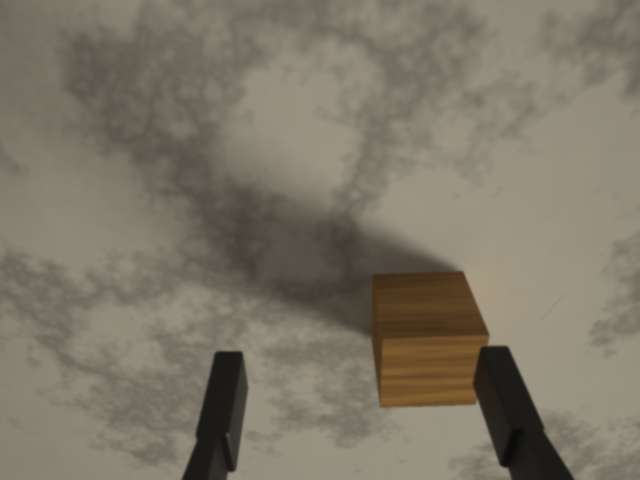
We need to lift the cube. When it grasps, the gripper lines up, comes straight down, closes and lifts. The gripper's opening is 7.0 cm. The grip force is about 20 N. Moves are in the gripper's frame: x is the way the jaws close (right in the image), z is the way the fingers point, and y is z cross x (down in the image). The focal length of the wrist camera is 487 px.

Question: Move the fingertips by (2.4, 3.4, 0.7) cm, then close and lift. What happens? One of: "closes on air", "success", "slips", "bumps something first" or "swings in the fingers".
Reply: closes on air
